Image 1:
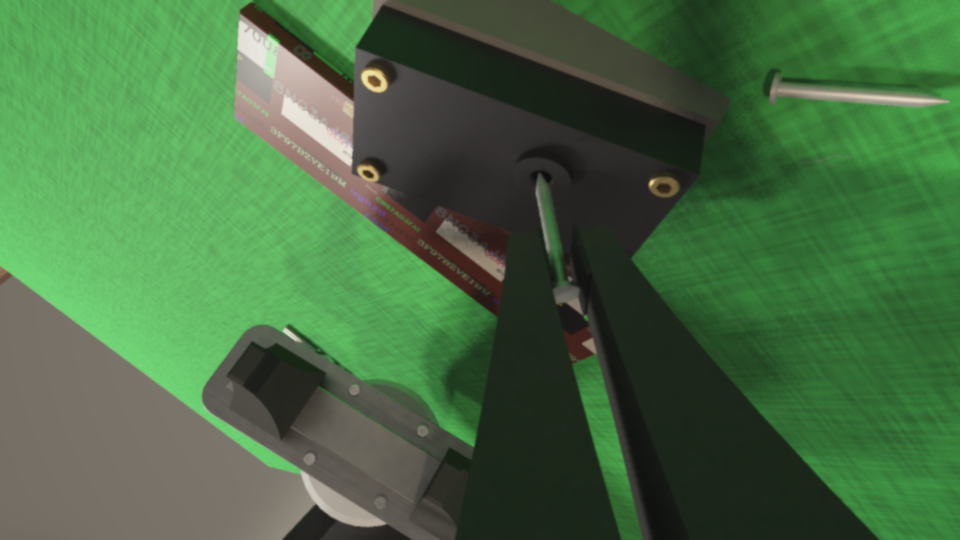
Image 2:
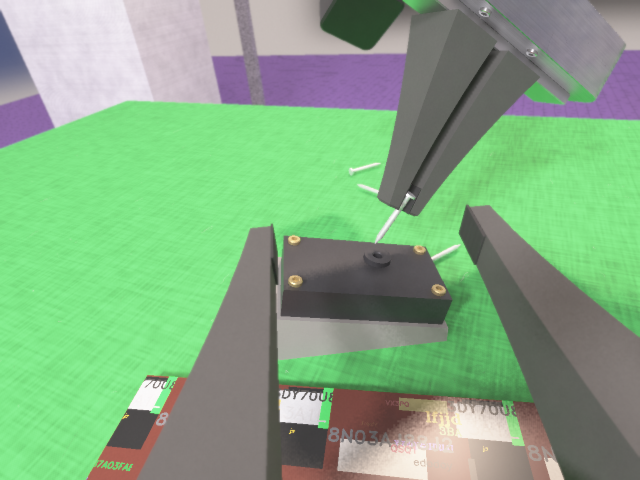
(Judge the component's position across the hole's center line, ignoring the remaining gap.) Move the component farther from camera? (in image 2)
No
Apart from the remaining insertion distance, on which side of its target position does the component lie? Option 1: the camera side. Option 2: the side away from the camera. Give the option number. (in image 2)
2
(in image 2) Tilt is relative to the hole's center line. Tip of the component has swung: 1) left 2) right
1
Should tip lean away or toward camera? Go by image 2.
away
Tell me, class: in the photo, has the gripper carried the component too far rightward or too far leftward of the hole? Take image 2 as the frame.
It has carried it too far leftward.
